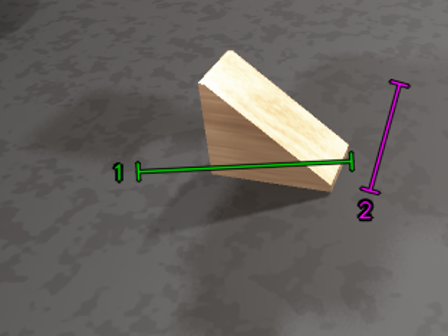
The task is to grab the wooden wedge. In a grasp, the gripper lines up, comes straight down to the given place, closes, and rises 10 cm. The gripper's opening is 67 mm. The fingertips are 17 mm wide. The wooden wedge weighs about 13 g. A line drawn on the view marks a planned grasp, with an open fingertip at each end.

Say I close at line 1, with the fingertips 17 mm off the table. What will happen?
The fingers miss it, and close on air.
